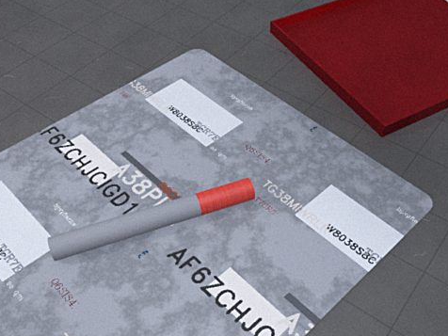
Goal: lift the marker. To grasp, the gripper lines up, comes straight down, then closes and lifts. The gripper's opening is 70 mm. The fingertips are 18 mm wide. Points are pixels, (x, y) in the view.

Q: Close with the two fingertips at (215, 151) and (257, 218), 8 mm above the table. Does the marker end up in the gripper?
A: Yes
